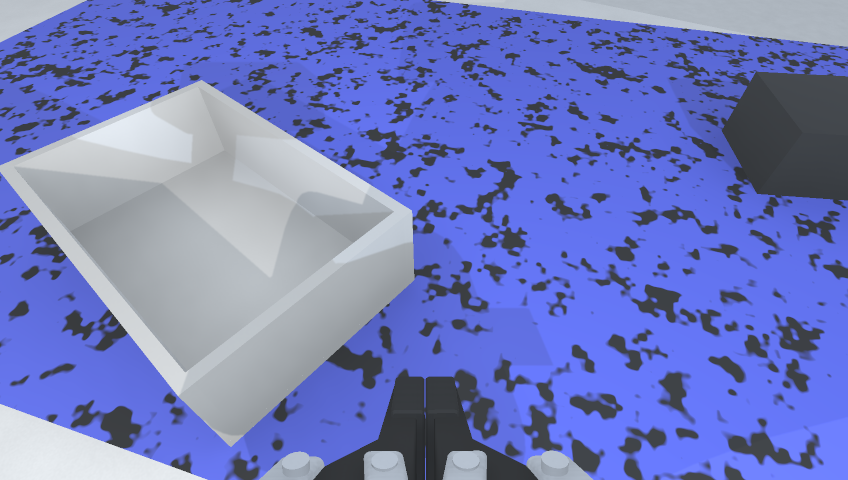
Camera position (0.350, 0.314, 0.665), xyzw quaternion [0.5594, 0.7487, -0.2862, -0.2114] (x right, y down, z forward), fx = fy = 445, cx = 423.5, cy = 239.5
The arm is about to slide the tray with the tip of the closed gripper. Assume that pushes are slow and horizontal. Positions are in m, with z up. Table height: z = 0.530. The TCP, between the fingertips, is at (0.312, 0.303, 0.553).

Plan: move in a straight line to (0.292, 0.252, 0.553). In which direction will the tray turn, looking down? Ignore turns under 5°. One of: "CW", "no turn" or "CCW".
no turn

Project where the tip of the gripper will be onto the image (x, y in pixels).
(281, 305)
